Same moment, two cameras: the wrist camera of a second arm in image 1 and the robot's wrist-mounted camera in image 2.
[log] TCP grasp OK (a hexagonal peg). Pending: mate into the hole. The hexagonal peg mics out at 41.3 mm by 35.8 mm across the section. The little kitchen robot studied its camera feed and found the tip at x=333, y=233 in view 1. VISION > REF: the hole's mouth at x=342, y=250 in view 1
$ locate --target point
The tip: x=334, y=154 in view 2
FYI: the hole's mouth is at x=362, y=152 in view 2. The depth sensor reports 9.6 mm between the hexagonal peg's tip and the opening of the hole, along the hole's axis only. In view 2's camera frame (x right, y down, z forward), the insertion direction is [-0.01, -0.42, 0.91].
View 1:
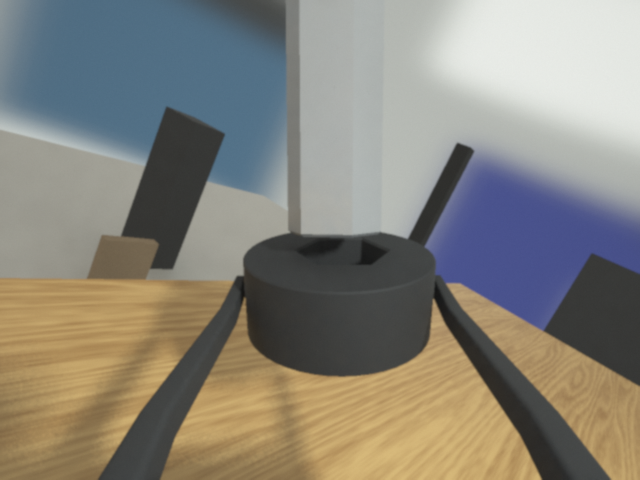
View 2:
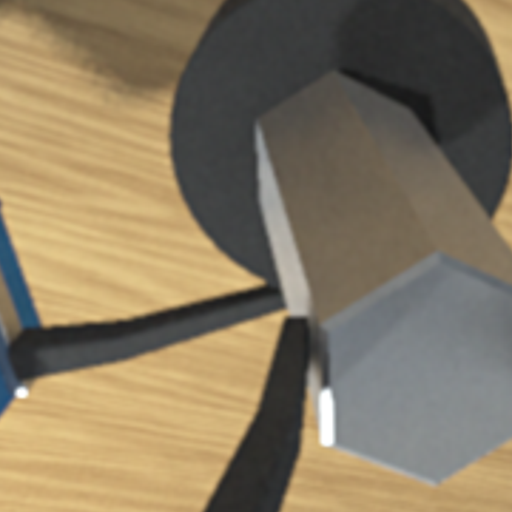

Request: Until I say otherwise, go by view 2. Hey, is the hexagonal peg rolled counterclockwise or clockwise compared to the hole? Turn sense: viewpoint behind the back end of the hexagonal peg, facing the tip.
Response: Clockwise
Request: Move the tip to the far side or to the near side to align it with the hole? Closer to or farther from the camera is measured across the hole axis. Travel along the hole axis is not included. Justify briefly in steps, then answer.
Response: View 2: tip at x=334, y=154, hole at x=362, y=152
View 1: tip at x=333, y=233, hole at x=342, y=250
Let g be the gap along the axis, d the offset away from view 2's camera, and s the offset to the right in view 2
s ≈ -6.7 mm
In view 2 it looks 0.9 mm out along the axis: 0.36 g + 0.93 d + 0.03 s = 0.9
In view 1 it looks 7.2 mm out along the axis: 0.95 g - 0.07 d + 0.31 s = 7.2
Solving: g = 9.6 mm, d = -2.5 mm
Answer: Far side
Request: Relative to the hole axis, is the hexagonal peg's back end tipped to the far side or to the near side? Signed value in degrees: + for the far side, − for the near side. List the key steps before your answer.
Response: Tip at x=334, y=154
50 mm back along its center line: x=372, y=236
If it were straight, that would be at x=324, y=245
The difference has a component of 11.7 px to the near side
At about 4.6 px/mm, that's 11.7 / 4.6 = 2.5 mm
Its back end leans asin(2.5 / 50) = 3° that way, so its tip points to the far side
Answer: -3
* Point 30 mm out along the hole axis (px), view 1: x=343, y=184
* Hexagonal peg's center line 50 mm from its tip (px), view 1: x=333, y=116
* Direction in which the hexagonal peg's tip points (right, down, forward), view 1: [0.00, 0.99, 0.11]
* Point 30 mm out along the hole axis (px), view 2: x=360, y=200
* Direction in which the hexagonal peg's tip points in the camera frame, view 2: [-0.20, -0.38, 0.90]
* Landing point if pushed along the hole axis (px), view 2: x=335, y=140
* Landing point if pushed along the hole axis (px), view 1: x=333, y=254
